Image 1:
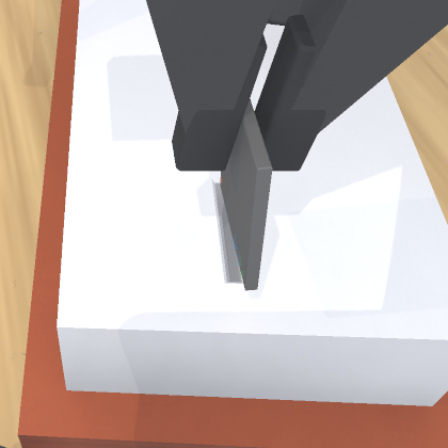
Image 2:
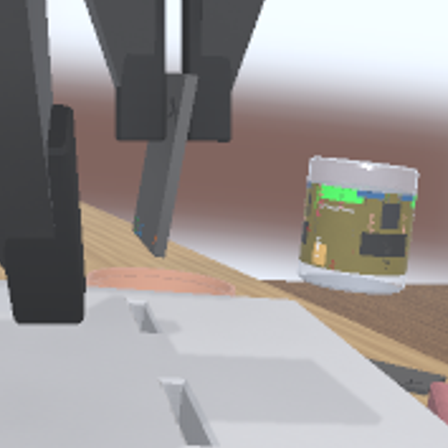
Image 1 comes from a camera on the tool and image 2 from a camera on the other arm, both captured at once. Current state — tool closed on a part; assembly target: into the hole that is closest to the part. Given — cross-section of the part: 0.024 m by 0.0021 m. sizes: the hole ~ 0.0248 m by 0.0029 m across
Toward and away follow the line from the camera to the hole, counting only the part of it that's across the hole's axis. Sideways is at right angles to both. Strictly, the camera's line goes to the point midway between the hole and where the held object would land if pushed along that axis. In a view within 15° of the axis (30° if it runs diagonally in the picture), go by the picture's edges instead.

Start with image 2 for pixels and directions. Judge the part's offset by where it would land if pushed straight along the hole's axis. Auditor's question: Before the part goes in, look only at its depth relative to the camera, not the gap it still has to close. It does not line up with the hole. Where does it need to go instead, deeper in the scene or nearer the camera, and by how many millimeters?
Nearer the camera, 9.3 mm
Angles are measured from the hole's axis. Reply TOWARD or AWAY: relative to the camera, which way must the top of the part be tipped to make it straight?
AWAY
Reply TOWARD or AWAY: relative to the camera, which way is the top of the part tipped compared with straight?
TOWARD
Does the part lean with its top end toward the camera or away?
toward
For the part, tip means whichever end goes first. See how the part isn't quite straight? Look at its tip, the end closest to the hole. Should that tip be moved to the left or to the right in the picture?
Right
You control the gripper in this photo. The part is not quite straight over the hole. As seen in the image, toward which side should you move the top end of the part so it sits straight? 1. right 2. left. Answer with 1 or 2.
2
